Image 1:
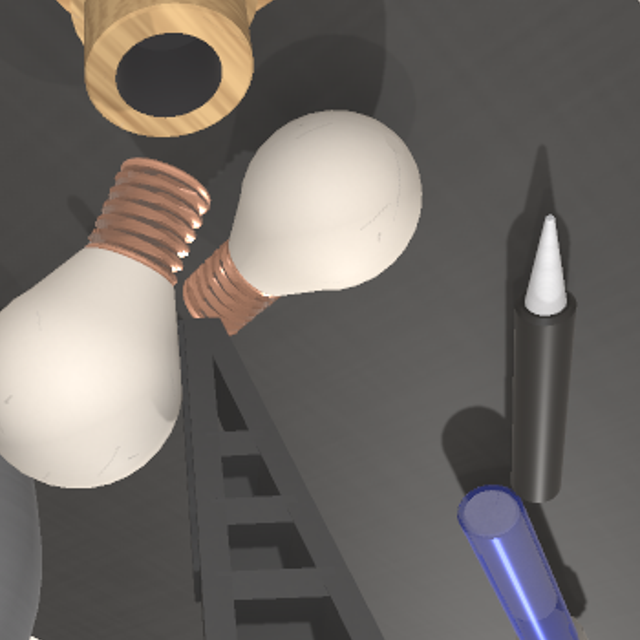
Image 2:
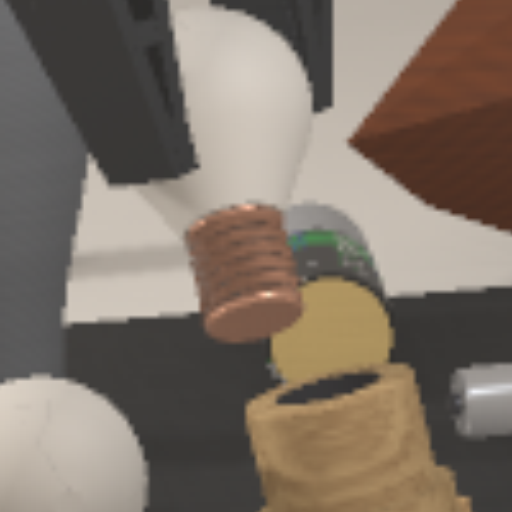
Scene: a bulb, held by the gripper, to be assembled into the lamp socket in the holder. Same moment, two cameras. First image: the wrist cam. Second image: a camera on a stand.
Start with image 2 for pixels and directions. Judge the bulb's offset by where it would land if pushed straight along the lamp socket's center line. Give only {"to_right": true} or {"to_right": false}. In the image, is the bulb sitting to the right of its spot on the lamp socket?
{"to_right": false}
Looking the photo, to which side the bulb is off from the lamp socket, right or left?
Left
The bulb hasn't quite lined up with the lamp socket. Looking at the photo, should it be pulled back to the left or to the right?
It should be pulled back to the right.
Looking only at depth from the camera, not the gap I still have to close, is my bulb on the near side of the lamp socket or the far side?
It's on the far side.
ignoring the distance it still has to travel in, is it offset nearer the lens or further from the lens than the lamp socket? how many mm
further from the lens, 7 mm
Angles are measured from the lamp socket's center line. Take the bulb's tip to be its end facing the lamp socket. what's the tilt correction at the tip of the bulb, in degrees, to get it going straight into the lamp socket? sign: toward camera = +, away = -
-33°
